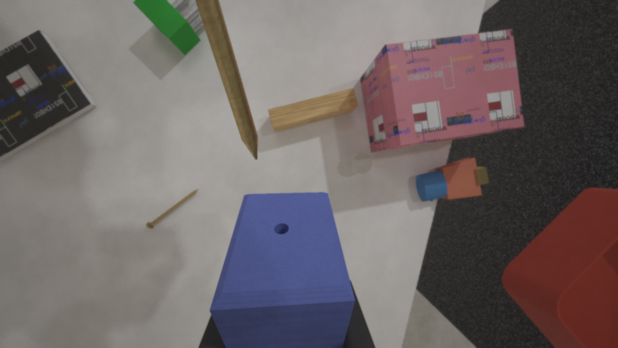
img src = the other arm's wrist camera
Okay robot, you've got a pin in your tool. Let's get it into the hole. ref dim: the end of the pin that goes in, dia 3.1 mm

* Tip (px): (256, 159)
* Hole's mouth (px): (281, 228)
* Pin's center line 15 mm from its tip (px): (231, 77)
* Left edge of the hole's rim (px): (274, 229)
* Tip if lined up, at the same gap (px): (277, 160)
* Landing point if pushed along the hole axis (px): (264, 227)

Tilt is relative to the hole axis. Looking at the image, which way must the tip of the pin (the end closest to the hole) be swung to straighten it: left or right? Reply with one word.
left

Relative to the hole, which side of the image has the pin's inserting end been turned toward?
Right

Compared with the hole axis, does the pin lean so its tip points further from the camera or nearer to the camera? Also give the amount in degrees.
2° nearer

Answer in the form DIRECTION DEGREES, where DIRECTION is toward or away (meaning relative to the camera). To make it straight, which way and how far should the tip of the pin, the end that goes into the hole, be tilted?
away 2

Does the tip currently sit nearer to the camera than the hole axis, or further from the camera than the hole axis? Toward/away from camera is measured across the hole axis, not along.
Further

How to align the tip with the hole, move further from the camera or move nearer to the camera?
Nearer
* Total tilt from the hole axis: 10°
